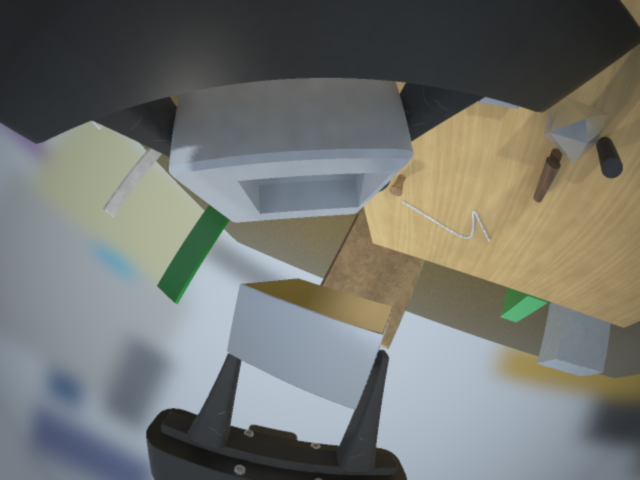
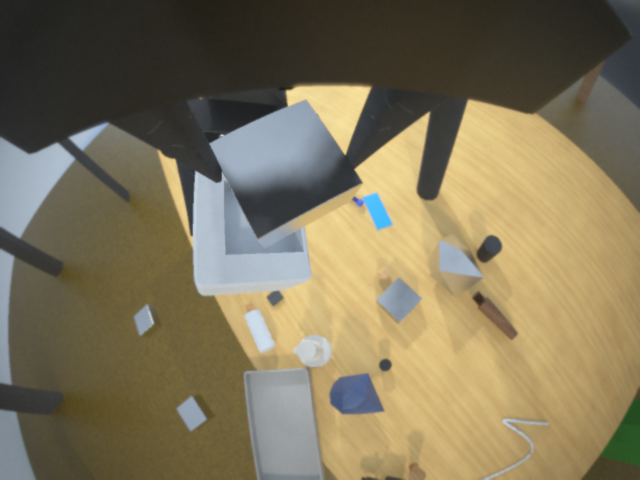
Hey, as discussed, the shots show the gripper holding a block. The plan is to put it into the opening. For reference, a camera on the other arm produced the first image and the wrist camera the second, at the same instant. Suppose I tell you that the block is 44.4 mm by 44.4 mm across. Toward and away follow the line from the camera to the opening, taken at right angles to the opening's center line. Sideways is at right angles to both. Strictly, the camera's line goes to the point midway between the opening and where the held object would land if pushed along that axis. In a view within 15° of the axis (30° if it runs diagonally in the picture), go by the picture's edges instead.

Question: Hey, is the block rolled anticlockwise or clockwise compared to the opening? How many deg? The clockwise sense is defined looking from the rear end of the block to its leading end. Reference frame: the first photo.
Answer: anticlockwise, 24 deg
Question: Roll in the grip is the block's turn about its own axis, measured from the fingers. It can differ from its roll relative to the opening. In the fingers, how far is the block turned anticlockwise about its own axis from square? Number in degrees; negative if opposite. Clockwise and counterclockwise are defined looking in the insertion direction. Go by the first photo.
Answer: 24
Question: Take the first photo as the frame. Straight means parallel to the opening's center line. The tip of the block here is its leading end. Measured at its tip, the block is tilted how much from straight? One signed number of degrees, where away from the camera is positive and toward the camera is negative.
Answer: -5°
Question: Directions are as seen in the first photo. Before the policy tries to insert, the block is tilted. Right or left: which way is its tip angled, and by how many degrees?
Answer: Right, 19 degrees
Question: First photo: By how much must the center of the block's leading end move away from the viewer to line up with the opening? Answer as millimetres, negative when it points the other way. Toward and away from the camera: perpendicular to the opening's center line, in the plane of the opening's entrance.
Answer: 0.8
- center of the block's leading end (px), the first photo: (328, 298)
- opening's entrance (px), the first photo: (312, 196)
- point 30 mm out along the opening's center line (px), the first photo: (319, 279)
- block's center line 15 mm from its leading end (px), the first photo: (317, 337)
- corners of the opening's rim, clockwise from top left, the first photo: (237, 181), (392, 172), (358, 207), (259, 213)
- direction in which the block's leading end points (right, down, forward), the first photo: [0.25, -0.97, 0.01]
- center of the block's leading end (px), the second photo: (284, 183)
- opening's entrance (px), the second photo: (262, 215)
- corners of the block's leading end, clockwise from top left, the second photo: (223, 168), (303, 128), (350, 201), (264, 248)
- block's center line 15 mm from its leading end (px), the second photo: (283, 170)
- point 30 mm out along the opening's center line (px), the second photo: (276, 192)
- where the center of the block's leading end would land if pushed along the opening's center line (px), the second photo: (266, 213)
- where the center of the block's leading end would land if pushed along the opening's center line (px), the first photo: (319, 195)
